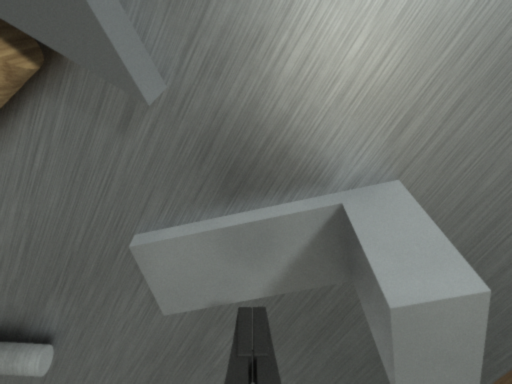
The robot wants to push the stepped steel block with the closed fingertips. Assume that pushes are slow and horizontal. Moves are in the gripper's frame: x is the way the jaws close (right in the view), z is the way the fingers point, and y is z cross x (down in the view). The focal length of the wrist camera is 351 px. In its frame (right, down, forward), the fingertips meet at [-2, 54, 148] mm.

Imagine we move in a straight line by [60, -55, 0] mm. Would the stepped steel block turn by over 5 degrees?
Yes.

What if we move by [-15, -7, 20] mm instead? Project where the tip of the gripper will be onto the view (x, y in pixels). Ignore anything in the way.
[219, 276]

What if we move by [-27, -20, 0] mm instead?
[183, 286]

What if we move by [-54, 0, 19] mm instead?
[136, 289]

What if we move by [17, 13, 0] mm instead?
[291, 340]
